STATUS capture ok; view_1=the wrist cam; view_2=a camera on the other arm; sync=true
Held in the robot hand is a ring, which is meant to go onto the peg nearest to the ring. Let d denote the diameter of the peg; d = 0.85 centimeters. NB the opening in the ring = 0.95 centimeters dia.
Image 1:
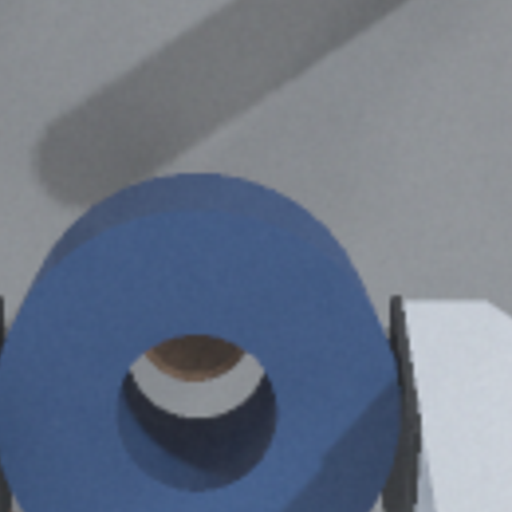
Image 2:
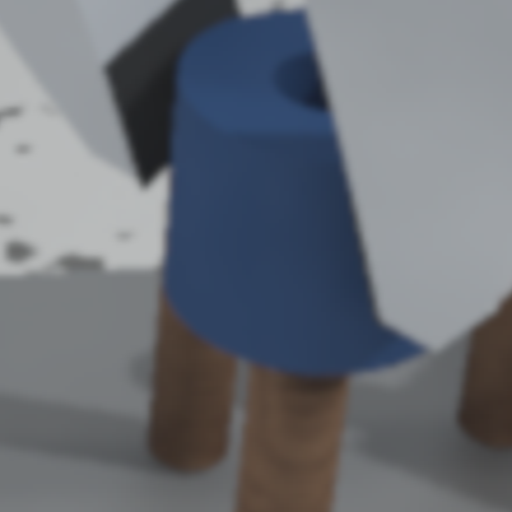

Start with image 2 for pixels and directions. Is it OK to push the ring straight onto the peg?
Yes. It's lined up and straight, so push it straight on.
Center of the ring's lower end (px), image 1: (197, 349)
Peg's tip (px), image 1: (194, 326)
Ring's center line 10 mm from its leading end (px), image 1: (197, 380)
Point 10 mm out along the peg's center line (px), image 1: (194, 354)
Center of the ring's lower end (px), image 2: (309, 288)
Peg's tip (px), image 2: (301, 354)
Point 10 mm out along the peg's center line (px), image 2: (313, 254)
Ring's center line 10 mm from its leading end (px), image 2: (321, 184)
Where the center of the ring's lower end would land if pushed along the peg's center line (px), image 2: (301, 356)
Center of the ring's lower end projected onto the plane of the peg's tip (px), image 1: (197, 330)

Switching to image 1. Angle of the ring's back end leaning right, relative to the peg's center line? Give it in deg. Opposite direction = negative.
0

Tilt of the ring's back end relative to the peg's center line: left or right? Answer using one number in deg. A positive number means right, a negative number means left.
0
